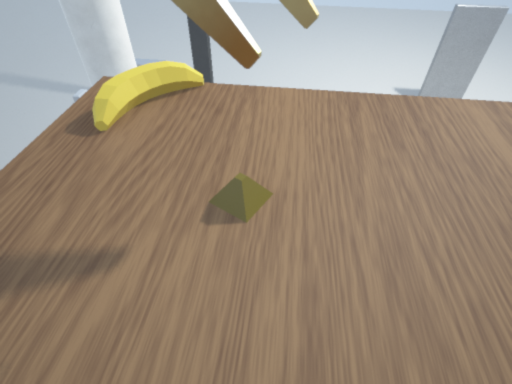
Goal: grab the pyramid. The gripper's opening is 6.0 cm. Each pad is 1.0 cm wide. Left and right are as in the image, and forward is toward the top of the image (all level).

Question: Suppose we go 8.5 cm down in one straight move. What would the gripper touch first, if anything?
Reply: The pyramid
